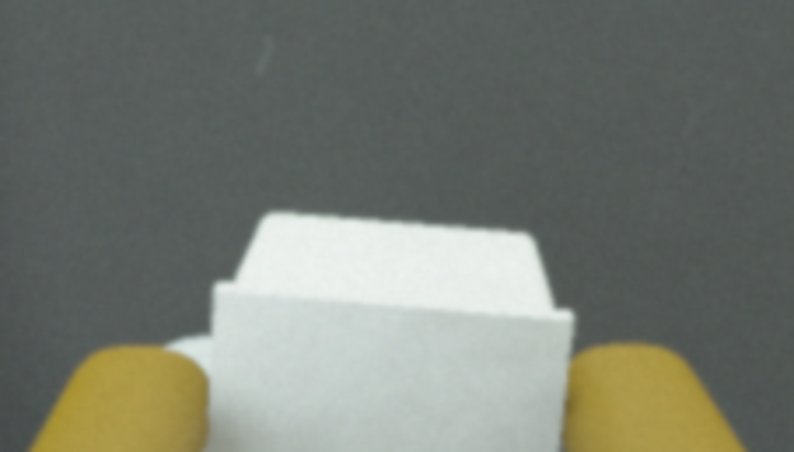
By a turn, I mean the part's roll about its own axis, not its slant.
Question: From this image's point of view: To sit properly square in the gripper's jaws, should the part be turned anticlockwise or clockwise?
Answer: Anticlockwise
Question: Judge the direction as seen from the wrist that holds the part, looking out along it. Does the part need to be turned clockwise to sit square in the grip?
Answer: No
